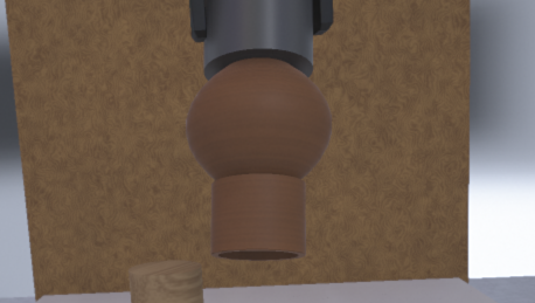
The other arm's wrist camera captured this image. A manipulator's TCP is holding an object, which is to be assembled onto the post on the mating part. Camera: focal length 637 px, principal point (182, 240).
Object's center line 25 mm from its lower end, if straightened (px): (254, 176)
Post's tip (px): (165, 267)
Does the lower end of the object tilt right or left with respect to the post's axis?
Left
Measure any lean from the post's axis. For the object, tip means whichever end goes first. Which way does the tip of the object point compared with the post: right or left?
Left
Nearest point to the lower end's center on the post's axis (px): (164, 252)
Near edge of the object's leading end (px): (262, 249)
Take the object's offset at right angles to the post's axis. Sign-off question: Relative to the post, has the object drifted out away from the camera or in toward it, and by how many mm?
In toward the camera, 15.3 mm
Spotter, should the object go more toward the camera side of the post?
No
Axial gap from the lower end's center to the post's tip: 5.1 mm
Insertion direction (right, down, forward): [0.06, 0.99, 0.15]
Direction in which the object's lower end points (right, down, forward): [-0.02, 0.99, -0.14]
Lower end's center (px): (258, 255)
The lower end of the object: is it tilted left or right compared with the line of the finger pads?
Left
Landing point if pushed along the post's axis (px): (258, 271)
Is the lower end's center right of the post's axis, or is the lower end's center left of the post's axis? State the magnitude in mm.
30.6 mm right
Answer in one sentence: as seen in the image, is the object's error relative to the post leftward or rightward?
Its error is rightward.
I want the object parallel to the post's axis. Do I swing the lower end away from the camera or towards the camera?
Away
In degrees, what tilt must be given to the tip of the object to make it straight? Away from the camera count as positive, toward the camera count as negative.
+17°
